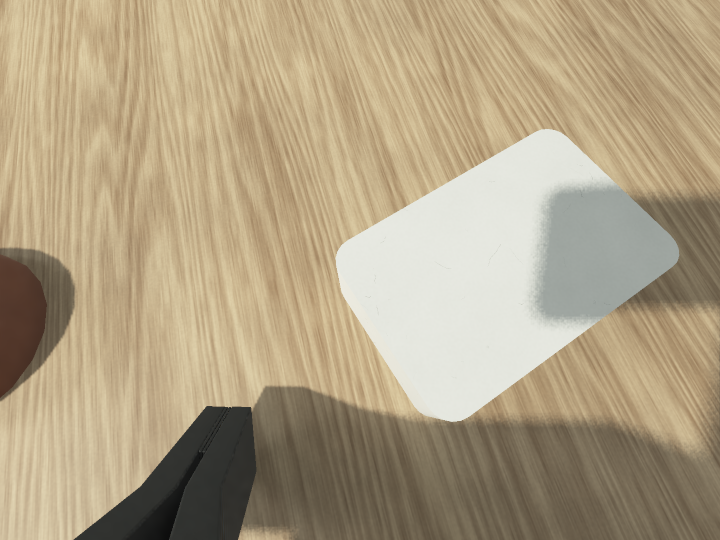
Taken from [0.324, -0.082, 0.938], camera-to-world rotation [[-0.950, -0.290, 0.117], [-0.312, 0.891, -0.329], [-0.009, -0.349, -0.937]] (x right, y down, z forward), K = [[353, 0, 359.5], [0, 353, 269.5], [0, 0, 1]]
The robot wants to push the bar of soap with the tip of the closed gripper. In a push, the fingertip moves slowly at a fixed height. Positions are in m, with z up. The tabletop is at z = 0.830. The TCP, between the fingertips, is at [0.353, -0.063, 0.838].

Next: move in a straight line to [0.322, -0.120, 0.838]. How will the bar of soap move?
It slides, and turns clockwise by about 15° (seen from above).
